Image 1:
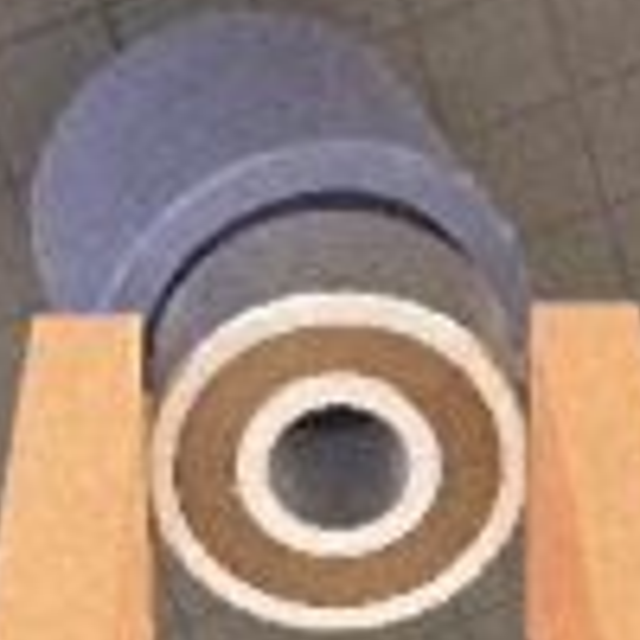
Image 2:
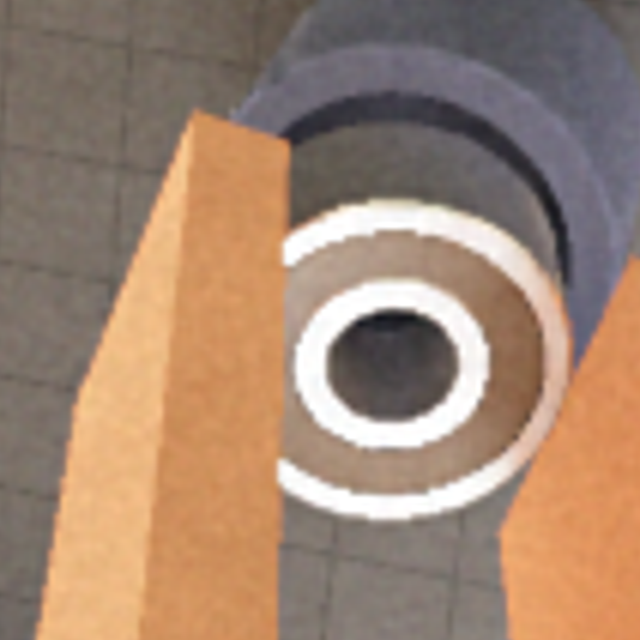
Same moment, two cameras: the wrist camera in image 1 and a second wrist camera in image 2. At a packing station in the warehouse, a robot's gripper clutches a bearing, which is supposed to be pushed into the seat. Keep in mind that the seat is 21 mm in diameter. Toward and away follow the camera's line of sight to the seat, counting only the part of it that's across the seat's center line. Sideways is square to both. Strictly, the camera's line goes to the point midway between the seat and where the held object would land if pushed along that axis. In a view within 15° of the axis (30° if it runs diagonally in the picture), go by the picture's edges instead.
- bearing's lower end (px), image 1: [332, 373]
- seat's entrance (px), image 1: [315, 354]
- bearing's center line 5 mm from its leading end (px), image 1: [335, 420]
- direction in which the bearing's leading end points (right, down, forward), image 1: [-0.03, -0.32, 0.95]
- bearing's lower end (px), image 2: [387, 275]
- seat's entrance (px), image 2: [401, 252]
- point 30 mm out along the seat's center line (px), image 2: [287, 506]
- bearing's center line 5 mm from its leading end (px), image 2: [389, 320]
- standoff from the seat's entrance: 3 mm
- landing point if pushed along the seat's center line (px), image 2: [396, 255]
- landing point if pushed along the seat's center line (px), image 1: [319, 348]

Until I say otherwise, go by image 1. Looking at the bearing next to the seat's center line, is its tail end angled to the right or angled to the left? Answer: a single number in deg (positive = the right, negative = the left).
-12

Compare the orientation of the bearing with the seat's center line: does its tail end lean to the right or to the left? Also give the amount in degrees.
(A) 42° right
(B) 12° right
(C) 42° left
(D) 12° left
D

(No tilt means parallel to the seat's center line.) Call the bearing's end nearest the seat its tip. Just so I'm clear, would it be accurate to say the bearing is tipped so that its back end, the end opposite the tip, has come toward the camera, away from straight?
Yes

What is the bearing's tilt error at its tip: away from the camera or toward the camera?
The tip is off by 6° away from the camera.

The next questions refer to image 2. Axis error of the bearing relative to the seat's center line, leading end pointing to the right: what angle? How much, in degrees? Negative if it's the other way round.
-14

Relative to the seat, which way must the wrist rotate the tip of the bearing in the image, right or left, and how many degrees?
Right, 14 degrees
